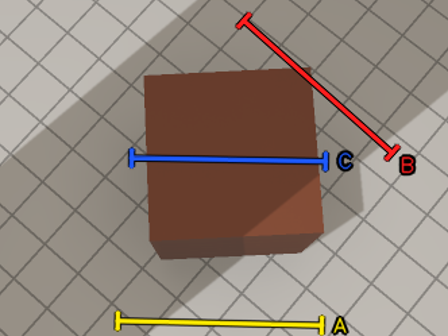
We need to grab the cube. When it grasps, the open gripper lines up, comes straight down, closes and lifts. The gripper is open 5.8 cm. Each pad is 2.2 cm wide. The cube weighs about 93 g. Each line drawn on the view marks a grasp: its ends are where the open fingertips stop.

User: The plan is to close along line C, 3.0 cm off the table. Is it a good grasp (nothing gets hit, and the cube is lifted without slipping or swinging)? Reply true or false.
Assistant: true
